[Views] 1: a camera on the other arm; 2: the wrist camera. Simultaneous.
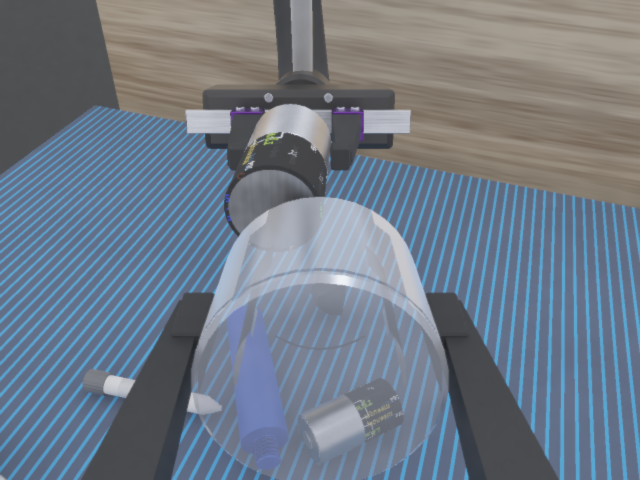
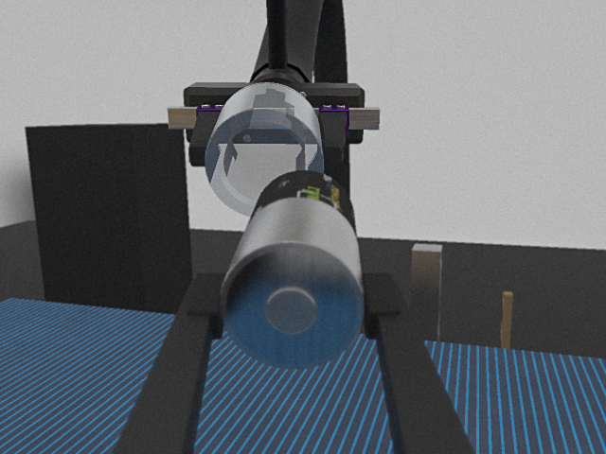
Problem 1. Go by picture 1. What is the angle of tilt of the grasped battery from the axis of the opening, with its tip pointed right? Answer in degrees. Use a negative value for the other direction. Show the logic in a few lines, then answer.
Tip at (272, 210)
50 mm back along its center line: (289, 152)
If it were straight, that would be at (281, 167)
The difference has a component of 6.0 px right
At about 2.46 px/mm, that's 6.0 / 2.46 = 2.4 mm
Its back end leans asin(2.4 / 50) = 3° that way, so its tip points left
Answer: -3

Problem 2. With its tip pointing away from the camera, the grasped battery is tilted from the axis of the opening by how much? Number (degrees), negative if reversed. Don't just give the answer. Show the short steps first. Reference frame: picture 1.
Tip at (272, 210)
50 mm back along its center line: (289, 152)
If it were straight, that would be at (281, 167)
The difference has a component of 16.8 px toward the camera
At about 2.38 px/mm, that's 16.8 / 2.38 = 7.1 mm
Its back end leans asin(7.1 / 50) = 8° that way, so its tip points away from the camera
Answer: 8

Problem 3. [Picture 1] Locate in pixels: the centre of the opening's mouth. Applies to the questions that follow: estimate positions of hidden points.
(320, 287)

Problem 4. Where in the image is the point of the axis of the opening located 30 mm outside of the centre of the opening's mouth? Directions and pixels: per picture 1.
(320, 240)

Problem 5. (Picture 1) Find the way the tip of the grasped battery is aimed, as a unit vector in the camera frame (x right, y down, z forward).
[-0.06, 0.52, -0.85]

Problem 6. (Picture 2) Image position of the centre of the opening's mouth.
(264, 166)

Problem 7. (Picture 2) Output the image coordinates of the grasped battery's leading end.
(304, 218)

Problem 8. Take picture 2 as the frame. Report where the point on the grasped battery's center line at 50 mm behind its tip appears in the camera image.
(294, 287)

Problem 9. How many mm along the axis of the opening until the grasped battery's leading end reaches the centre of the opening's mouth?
49.9 mm

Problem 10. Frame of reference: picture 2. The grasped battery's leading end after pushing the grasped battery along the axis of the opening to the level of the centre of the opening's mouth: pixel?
(302, 162)

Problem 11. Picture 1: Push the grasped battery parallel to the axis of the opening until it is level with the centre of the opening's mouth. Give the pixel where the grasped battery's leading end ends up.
(258, 280)
